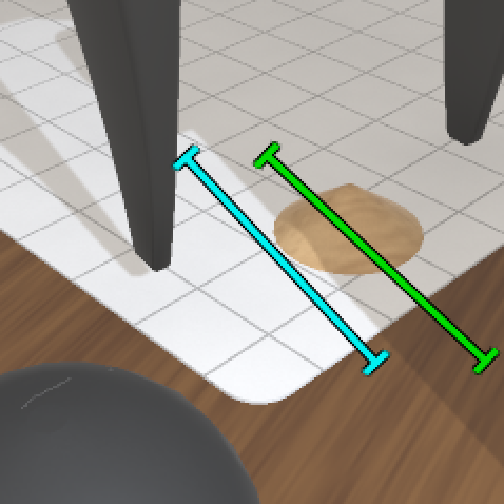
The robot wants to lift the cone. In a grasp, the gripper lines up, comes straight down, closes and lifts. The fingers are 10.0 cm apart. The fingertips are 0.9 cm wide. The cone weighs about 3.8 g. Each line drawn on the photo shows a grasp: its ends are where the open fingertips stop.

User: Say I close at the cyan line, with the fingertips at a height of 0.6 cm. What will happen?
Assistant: The fingers miss it, and close on air.
